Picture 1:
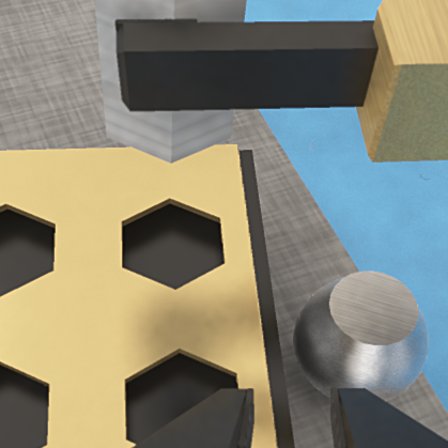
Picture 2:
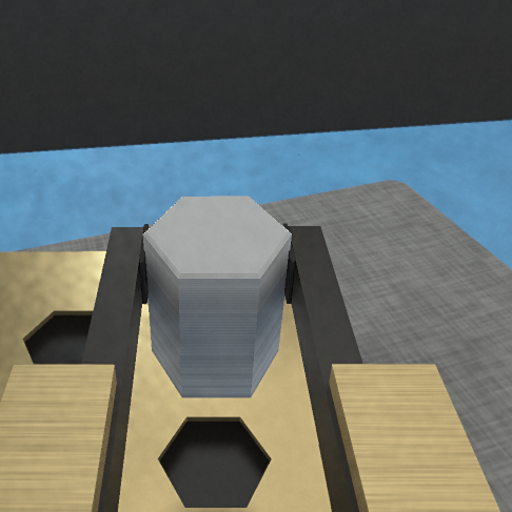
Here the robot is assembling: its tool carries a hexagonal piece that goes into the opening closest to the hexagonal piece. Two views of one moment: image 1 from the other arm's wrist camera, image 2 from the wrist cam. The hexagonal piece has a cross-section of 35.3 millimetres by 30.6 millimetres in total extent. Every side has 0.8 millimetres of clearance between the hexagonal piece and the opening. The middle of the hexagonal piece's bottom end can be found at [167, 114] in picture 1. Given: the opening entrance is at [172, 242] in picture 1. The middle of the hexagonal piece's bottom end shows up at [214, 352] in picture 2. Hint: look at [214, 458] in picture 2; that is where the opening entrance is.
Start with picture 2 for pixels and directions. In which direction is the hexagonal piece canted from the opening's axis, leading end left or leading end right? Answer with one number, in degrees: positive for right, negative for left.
0

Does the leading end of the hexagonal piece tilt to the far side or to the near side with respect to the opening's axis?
Far side
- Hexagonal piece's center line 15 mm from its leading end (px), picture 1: [168, 62]
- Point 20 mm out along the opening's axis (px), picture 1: [170, 197]
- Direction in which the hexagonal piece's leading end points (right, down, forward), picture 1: [-0.10, 0.47, 0.88]
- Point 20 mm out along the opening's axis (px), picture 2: [214, 420]
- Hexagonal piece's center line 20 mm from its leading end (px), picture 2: [215, 301]
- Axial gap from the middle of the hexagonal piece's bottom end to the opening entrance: 50.1 mm
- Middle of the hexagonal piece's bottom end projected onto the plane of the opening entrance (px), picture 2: [213, 459]
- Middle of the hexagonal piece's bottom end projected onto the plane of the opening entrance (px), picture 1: [173, 242]
